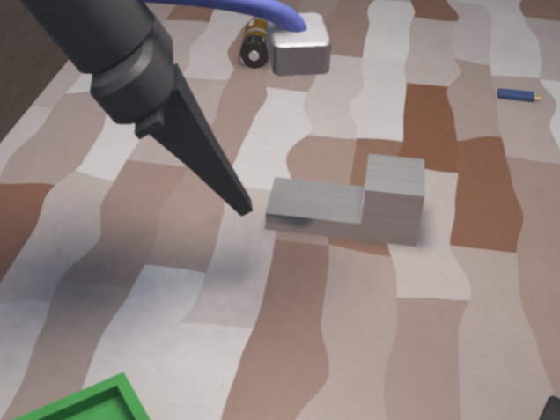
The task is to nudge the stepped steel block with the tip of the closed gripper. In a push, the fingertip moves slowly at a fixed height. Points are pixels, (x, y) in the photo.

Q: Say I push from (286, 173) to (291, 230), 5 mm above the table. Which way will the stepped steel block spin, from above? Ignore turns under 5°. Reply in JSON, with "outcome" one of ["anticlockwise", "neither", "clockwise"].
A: {"outcome": "anticlockwise"}
